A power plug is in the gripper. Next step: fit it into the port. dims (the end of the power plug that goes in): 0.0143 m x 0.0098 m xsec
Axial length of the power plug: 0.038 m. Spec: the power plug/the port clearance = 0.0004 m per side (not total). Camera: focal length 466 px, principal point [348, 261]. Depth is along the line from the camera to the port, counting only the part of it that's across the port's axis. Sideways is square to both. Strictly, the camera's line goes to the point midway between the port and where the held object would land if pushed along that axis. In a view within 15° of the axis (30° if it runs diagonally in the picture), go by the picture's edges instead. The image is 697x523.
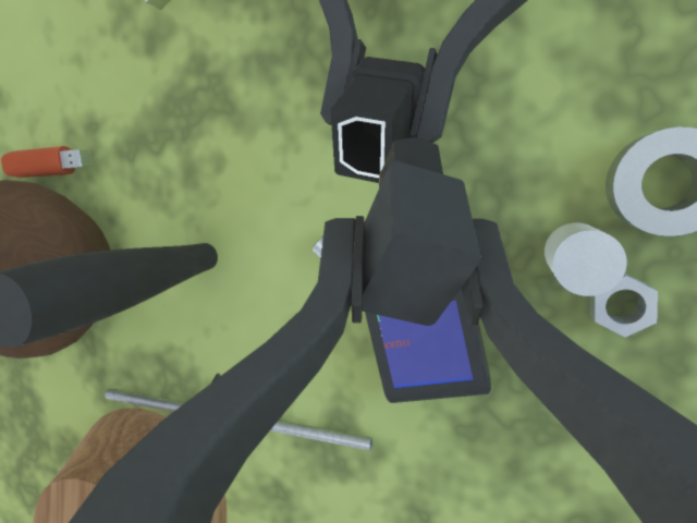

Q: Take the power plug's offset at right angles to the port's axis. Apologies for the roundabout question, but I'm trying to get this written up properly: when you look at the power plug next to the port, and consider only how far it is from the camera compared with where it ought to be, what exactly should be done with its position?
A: Move it farther from the camera
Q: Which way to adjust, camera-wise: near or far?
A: Far.
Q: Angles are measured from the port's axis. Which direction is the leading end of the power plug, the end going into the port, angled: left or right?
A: left
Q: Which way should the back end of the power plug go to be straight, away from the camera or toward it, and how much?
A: Away from the camera, 9 degrees.
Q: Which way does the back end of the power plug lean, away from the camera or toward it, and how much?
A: Toward the camera, 9 degrees.
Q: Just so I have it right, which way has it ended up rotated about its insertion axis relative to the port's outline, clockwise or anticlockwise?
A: Clockwise
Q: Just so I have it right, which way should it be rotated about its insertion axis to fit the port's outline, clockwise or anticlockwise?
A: Anticlockwise
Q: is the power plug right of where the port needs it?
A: yes
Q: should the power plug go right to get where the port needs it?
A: no
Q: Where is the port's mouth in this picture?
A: [361, 147]
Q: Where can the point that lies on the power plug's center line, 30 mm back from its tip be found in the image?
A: [413, 253]
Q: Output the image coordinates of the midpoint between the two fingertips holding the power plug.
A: [408, 225]
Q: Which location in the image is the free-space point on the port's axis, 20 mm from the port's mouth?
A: [331, 194]
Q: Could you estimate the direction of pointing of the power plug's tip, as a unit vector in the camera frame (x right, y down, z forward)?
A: [0.04, -0.71, 0.71]
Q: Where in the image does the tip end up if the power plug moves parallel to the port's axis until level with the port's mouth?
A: [413, 149]
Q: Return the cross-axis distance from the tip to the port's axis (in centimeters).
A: 1.36 cm
